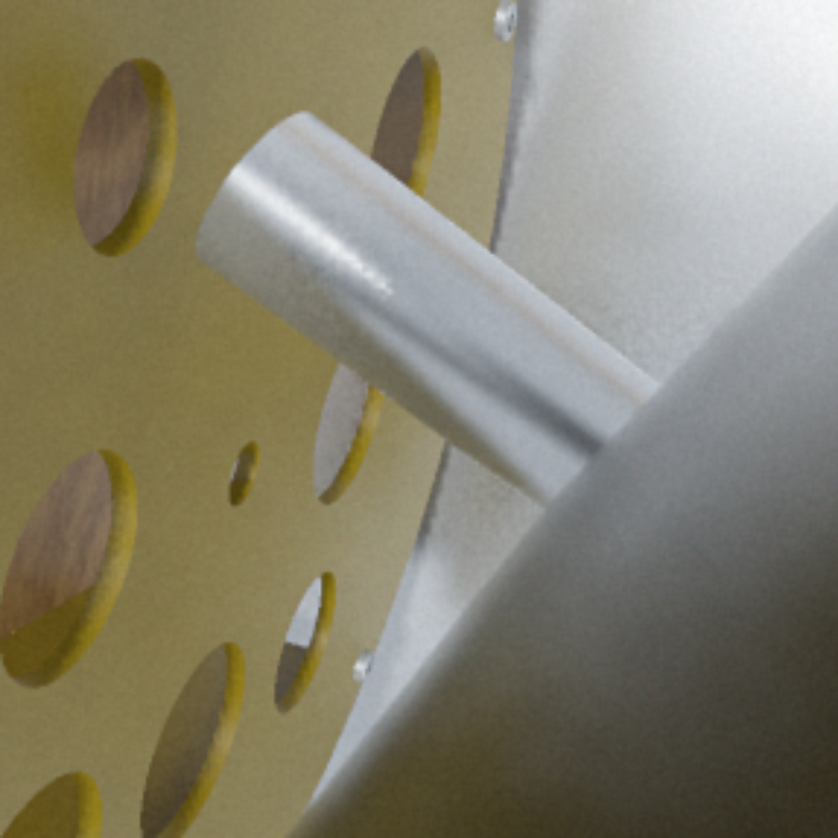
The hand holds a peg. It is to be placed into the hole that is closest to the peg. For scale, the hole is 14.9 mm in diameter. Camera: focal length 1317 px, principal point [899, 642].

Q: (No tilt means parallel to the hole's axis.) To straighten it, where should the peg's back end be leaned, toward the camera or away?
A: It should be leaned toward the camera.
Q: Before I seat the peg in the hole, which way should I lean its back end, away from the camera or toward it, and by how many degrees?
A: Toward the camera, by 4 degrees.
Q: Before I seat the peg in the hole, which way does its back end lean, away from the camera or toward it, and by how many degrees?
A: Away from the camera, by 4 degrees.
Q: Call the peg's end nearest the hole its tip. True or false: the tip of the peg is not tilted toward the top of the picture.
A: False
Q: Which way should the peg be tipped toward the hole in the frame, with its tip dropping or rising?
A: dropping
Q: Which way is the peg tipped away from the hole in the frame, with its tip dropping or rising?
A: rising
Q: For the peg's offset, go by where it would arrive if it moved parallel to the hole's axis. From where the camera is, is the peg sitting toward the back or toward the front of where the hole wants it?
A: back
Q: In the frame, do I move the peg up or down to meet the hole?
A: down
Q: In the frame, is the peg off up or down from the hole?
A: up
